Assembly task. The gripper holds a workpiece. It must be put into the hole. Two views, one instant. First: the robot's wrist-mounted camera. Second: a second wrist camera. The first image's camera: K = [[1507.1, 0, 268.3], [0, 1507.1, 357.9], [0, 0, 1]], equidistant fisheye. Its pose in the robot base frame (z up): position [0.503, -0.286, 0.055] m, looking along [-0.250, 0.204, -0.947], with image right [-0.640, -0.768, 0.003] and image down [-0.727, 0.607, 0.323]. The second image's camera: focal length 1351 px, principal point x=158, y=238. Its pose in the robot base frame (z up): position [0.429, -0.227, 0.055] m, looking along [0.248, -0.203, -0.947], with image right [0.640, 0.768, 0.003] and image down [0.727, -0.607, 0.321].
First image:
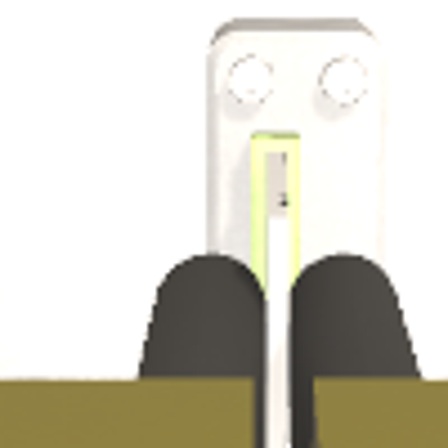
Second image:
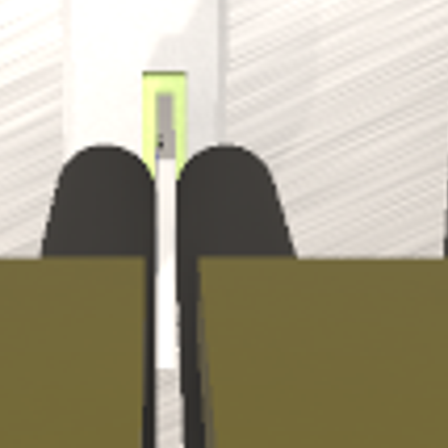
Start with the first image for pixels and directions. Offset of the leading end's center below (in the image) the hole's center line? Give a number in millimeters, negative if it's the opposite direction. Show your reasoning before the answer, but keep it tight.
Leading end at x=275, y=254, hole at x=275, y=255
Gap along the axis ≈ 0.2 mm
Pushed straight in, it lands at x=275, y=254
Its miss has a component of 1.7 px up in the image
Scale that way ≈ 8.33 px/mm
Offset = 1.7 / 8.33 = 0.2 mm
Final answer: -0.2
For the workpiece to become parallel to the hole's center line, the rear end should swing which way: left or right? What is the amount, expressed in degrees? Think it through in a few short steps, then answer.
Leading end at x=275, y=254
30 mm back along its center line: x=277, y=333
If it were straight, that would be at x=277, y=334
The difference has a component of 0.1 px left
At about 10.34 px/mm, that's 0.1 / 10.34 = 0.0 mm
Its rear end leans asin(0.0 / 30) = 0° that way
Final answer: 0 degrees
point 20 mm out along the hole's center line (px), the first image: x=276, y=305
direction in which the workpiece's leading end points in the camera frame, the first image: [0.00, -0.32, 0.95]
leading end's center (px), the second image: x=163, y=183
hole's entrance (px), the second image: x=163, y=181
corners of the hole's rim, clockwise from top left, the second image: x=154, y=89, x=174, y=89, x=173, y=270, x=153, y=270
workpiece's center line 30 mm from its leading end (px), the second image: x=165, y=261
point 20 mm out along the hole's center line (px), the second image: x=165, y=230
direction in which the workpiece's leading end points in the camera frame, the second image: [0.00, -0.32, 0.95]
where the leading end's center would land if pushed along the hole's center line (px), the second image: x=163, y=183
